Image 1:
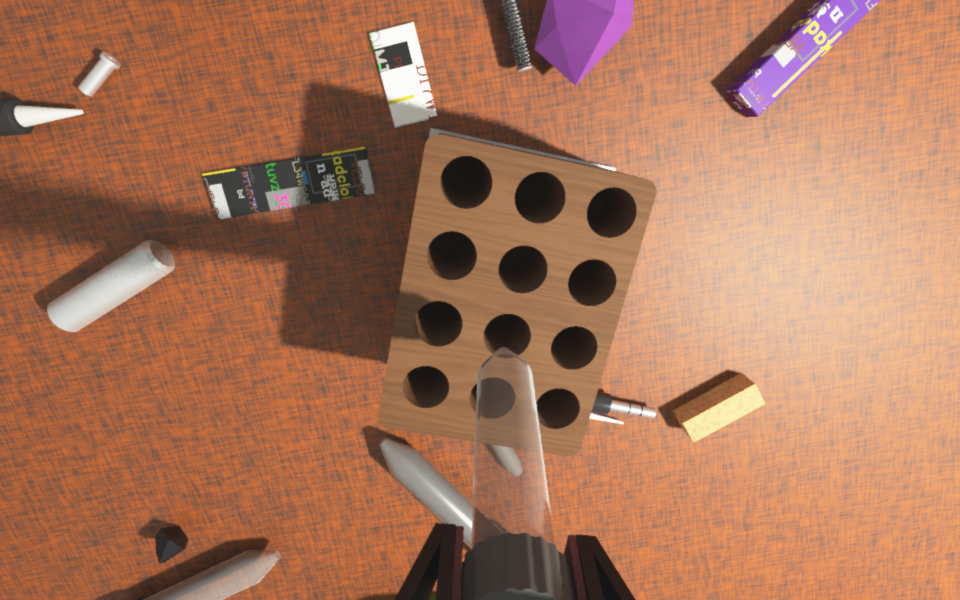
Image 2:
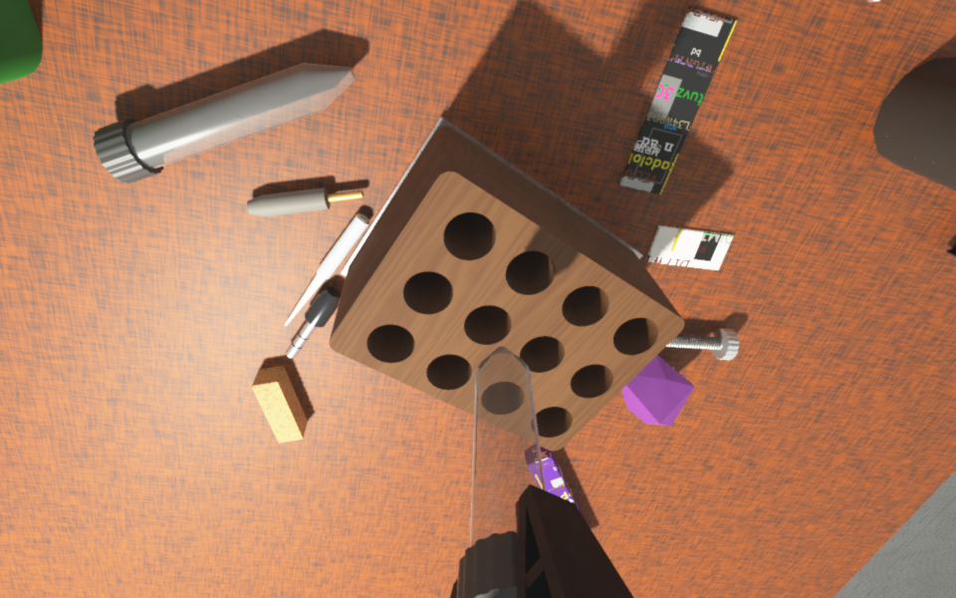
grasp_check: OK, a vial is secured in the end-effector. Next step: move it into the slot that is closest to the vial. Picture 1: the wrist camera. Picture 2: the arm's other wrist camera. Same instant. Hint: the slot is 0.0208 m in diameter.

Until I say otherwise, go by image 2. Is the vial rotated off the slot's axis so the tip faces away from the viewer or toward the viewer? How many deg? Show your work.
Tip at [501, 351]
50 mm back along its center line: [505, 432]
If it were straight, that would be at [520, 446]
The difference has a component of 14.3 px toward the viewer
At about 2.25 px/mm, that's 14.3 / 2.25 = 6.4 mm
Its tail end leans asin(6.4 / 50) = 7° that way, so its tip points away from the viewer
Answer: 7° away
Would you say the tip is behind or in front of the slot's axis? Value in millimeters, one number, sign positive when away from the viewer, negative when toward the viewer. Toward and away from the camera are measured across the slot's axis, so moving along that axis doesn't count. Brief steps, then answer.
Image 2: tip at [501, 351], slot at [487, 325]
Image 1: tip at [503, 352], slot at [507, 336]
Let g be the gap along the axis, d the offset away from image 2's camera, and s the offset to the right in image 2
s ≈ 3.7 mm
In image 2 it looks 11.2 mm out along the axis: 0.57 g + 0.82 d - 0.01 s = 11.2
In image 1 it looks -3.1 mm across the axis (right is positive): 0.96 d - 0.3 s = -3.1
Solving: g = 22.7 mm, d = -2.1 mm
Answer: -2.1
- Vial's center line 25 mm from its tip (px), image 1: [505, 388]
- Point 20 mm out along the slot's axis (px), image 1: [512, 354]
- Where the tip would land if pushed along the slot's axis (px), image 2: [495, 319]
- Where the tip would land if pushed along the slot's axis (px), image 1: [498, 332]
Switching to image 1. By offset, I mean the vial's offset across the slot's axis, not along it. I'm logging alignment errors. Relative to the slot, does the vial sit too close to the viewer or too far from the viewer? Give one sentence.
It sits too close to the viewer.
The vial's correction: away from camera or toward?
Away from the camera.
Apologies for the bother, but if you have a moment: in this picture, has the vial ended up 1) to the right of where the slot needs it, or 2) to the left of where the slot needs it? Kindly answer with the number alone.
2
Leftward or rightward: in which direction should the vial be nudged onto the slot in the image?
Rightward
